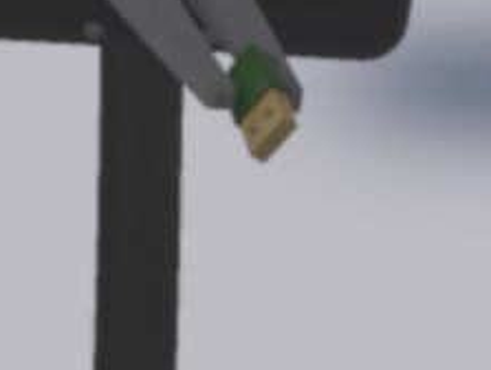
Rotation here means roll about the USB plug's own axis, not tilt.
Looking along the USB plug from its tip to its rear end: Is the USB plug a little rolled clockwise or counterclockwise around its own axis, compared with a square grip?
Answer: clockwise

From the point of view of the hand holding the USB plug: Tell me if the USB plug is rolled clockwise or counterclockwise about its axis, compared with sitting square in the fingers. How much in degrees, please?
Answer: counterclockwise, 28 degrees
